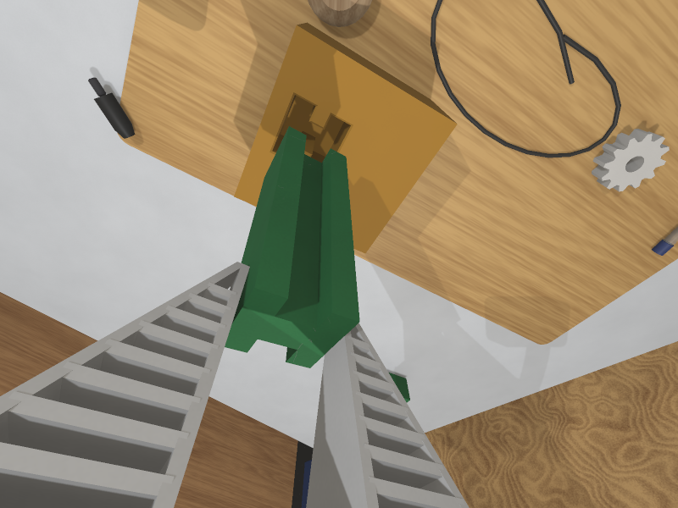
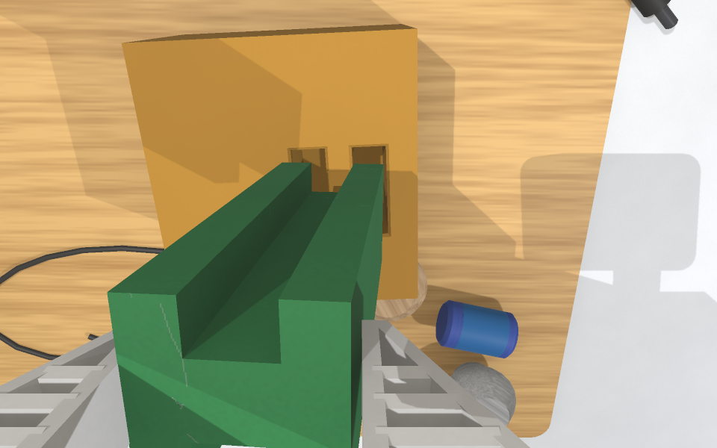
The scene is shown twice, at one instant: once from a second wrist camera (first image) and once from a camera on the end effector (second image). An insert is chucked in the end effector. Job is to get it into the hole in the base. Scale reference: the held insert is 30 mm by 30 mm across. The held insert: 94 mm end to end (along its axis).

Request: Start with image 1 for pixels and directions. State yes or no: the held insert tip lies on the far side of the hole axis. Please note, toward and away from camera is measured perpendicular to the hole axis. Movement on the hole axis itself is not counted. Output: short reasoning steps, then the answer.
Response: Image 1: tip at [304, 167], hole at [310, 139]
Image 2: tip at [333, 212], hole at [340, 193]
Let g be the gap along the axis, d the offset away from image 1's camera, and s the offset to the right in image 1
s ≈ 0.2 mm
In image 1 it looks 13.5 mm out along the axis: 0.3 g + 0.95 d = 13.5
In image 2 it looks 5.8 mm out along the axis: 0.33 g - 0.89 d + 0.33 s = 5.8
Solving: g = 30.1 mm, d = 4.7 mm
Answer: Yes

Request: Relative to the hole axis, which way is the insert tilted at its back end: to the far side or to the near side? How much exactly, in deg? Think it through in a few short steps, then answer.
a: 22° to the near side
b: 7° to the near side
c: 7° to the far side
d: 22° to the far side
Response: Tip at [304, 167]
50 mm back along its center line: [297, 232]
If it were straight, that would be at [292, 218]
The difference has a component of 13.7 px to the far side
At about 2.26 px/mm, that's 13.7 / 2.26 = 6.1 mm
Its back end leans asin(6.1 / 50) = 7° that way, so its tip points to the near side
Answer: c

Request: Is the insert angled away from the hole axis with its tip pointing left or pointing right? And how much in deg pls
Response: 3° left

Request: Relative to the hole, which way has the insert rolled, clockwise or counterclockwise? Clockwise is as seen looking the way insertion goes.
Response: Clockwise

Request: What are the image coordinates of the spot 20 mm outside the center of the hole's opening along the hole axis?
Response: [307, 151]

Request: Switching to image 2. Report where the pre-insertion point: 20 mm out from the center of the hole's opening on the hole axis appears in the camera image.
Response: [338, 214]

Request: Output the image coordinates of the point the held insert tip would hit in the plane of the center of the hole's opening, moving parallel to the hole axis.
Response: [336, 181]

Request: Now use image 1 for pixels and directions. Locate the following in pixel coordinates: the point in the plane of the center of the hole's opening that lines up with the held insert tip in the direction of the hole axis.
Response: [308, 147]

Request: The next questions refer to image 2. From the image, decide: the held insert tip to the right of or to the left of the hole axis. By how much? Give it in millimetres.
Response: 1.9 mm left
